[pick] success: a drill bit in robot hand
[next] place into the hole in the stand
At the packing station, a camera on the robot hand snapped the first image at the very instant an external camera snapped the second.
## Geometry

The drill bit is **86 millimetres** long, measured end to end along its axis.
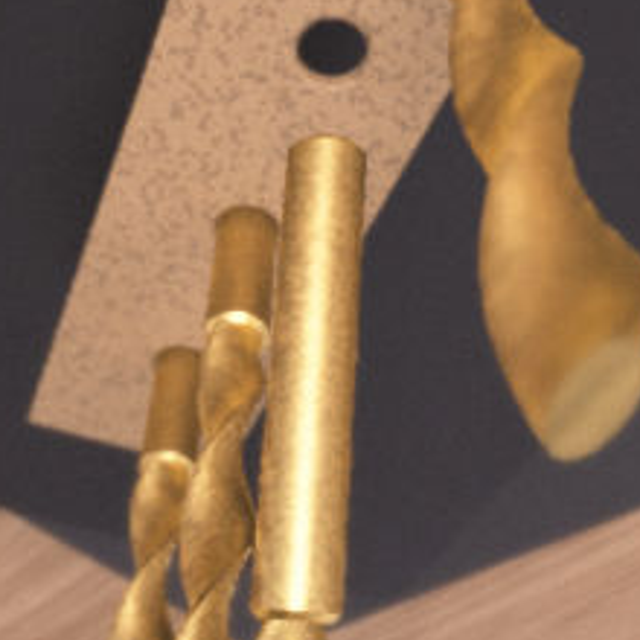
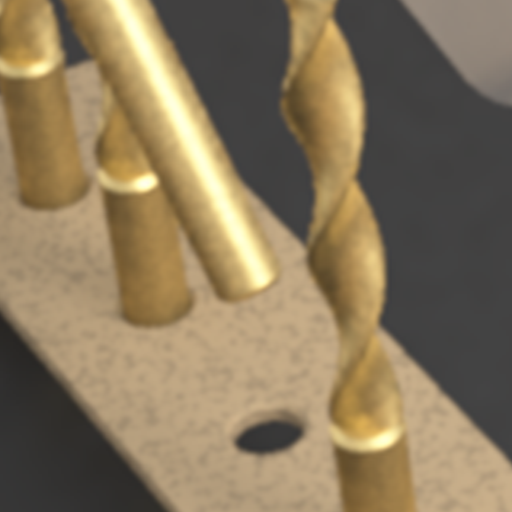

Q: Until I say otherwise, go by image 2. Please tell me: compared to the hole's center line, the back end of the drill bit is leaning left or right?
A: Left

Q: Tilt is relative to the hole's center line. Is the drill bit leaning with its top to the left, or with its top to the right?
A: Top to the left

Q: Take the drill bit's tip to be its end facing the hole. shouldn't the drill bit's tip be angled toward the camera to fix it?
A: no

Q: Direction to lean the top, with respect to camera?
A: Toward the camera.
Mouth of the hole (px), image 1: (332, 54)
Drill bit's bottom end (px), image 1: (327, 149)
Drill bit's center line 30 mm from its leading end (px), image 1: (303, 503)
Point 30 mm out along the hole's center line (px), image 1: (331, 254)
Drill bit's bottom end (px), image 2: (252, 289)
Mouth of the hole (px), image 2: (266, 428)
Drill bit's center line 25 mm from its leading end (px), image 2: (133, 54)
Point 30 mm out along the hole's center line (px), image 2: (227, 179)
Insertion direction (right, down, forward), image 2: [0.01, 0.80, 0.60]
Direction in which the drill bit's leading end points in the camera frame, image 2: [0.38, 0.88, 0.30]
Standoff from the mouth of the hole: 17.1 mm
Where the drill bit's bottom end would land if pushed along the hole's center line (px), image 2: (274, 428)
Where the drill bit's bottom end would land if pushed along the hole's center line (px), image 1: (328, 48)
